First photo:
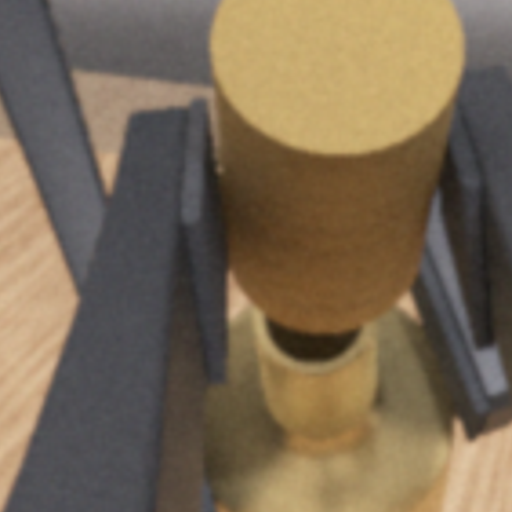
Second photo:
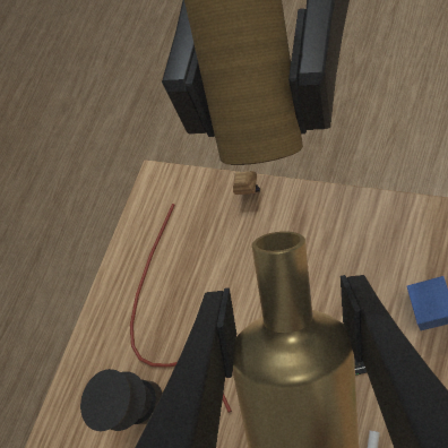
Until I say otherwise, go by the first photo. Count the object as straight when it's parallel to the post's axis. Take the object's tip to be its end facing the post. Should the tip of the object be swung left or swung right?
It should be swung right.
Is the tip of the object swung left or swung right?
It's swung left.
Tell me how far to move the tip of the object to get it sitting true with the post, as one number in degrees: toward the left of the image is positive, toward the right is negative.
-3°
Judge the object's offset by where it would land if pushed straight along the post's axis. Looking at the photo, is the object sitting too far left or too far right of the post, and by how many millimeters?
Too far right, 1 mm
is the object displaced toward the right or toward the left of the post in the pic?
toward the right
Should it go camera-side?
No.
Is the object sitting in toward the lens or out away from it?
in
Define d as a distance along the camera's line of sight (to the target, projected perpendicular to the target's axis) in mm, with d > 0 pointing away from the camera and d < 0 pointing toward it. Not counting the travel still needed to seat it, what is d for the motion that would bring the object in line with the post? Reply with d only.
1
